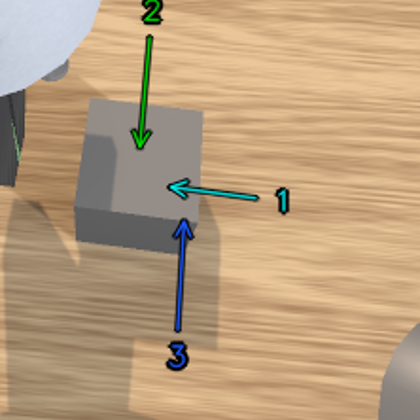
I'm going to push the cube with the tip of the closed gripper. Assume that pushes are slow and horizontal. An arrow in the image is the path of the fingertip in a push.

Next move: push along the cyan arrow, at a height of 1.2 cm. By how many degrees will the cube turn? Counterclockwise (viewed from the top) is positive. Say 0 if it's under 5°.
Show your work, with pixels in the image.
The push goes from [256, 198] to [171, 187].
In the image, it goes mostly left.
The center of mass is at [137, 178].
The push's line passes through the center of mass.
Pushing left, through the center of mass, slides it with almost no turn.
Answer: 0
